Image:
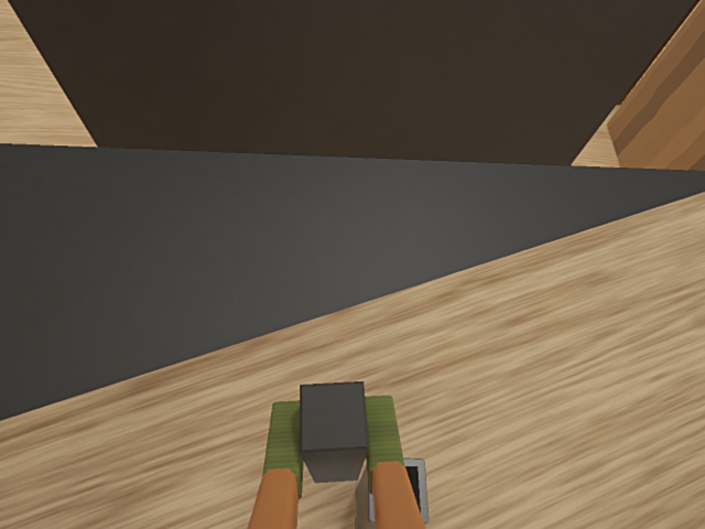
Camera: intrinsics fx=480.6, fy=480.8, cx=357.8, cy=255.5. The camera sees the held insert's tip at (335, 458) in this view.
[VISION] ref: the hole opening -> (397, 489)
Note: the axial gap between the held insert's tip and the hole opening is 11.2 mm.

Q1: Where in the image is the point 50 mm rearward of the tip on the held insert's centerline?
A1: (333, 427)

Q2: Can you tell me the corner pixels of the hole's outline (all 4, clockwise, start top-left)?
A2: (375, 465), (418, 466), (420, 514), (376, 513)

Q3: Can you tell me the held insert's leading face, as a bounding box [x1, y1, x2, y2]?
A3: [315, 437, 356, 481]

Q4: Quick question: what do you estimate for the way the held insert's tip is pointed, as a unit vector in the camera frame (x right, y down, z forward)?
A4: [-0.03, 0.50, 0.87]

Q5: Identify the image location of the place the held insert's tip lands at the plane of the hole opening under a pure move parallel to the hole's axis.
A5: (334, 467)

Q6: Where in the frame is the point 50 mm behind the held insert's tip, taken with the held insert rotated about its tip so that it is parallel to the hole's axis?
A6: (345, 404)

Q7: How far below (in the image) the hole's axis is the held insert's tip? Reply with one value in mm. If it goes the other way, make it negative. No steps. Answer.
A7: -6

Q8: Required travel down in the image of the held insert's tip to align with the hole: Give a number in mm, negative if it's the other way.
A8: 6

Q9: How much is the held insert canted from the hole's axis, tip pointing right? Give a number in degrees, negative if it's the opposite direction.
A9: 3

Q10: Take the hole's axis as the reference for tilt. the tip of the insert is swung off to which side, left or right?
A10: right

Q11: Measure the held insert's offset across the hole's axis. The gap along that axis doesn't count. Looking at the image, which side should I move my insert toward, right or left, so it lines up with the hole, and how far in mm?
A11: Right, 20 mm

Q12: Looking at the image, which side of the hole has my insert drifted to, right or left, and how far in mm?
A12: Left, 20 mm

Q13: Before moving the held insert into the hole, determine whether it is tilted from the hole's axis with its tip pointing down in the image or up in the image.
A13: up

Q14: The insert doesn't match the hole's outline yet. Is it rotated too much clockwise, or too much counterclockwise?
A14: It's rotated too much counterclockwise.

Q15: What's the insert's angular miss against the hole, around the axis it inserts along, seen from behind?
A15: 4 degrees counterclockwise

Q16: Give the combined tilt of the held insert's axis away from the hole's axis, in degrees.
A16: 6 degrees
